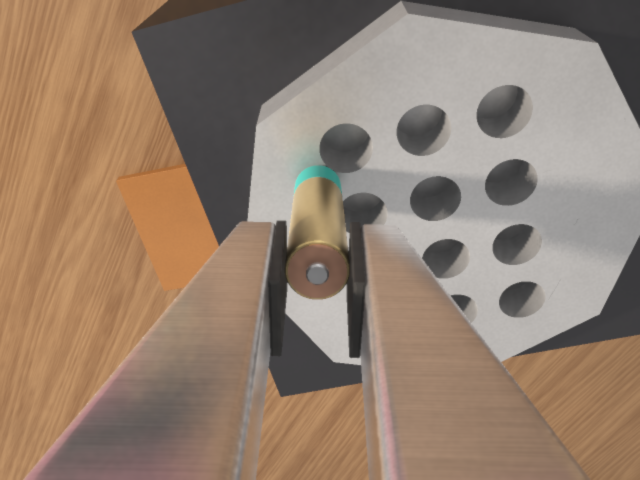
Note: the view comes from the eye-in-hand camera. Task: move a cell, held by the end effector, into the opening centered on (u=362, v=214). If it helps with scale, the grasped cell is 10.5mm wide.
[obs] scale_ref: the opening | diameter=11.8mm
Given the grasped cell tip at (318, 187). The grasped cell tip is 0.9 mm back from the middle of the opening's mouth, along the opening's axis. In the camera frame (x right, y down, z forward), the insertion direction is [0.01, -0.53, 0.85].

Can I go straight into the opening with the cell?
Not yet. Tilt the cell's tail end 9.3° farther from the camera, pivoting on its leading end. Move the cell 10 mm right and 8 mm farther from the camera. Then slide it straight in.
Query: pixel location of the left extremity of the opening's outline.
(337, 215)
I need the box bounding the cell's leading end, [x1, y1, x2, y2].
[296, 165, 340, 207]
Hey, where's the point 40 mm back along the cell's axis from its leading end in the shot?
(317, 261)
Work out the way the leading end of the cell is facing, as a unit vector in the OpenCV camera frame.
[0.00, -0.39, 0.92]
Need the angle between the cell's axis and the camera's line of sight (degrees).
17.8°
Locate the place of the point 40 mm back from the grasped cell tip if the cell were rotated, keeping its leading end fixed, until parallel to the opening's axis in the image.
(315, 294)
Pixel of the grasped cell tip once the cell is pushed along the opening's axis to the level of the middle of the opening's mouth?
(318, 185)
